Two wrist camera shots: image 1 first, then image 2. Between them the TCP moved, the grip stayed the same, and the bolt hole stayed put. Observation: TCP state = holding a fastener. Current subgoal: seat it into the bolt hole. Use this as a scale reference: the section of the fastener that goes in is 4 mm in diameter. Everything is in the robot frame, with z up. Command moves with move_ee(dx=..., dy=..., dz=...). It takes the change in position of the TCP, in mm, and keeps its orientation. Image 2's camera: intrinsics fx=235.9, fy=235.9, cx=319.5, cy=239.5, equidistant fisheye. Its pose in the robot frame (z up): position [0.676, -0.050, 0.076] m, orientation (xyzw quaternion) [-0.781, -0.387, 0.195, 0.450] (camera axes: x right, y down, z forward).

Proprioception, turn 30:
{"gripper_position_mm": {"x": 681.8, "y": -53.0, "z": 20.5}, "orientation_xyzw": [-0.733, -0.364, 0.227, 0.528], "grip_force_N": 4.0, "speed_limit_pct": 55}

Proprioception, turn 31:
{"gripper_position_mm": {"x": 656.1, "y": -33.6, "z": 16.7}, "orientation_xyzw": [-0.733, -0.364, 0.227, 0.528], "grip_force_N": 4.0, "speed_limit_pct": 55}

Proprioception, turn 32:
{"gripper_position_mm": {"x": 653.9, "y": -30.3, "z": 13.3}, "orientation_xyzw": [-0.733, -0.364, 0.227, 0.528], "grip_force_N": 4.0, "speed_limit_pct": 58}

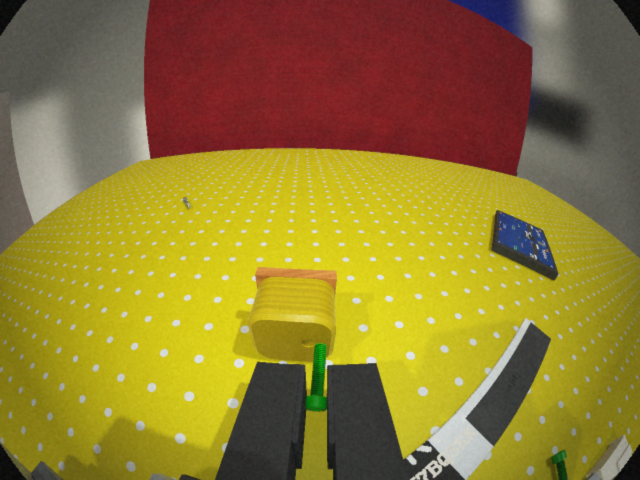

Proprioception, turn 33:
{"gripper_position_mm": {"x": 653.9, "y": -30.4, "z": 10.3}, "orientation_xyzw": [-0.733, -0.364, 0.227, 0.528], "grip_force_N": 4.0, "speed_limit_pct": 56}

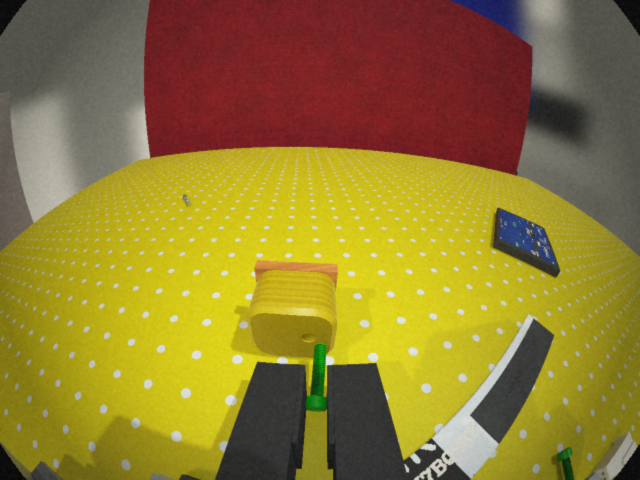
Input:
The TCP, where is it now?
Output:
{"x": 653.9, "y": -30.4, "z": 10.3}
